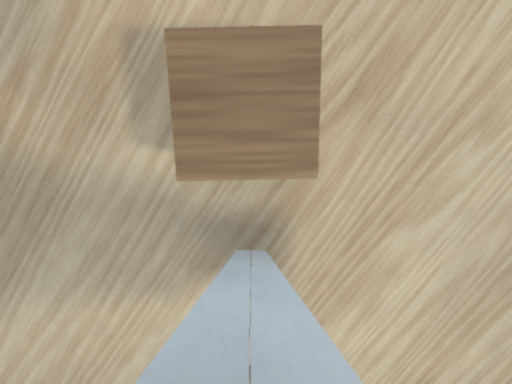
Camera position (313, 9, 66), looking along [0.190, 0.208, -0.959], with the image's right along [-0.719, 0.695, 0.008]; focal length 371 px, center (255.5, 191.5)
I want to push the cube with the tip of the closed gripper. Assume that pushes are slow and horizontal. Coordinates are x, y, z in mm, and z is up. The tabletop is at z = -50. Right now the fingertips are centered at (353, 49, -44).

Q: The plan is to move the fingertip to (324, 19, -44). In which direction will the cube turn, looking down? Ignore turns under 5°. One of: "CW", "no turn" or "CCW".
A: no turn

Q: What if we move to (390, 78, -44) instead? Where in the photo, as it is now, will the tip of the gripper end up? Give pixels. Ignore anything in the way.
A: (232, 380)

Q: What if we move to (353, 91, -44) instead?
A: (333, 339)
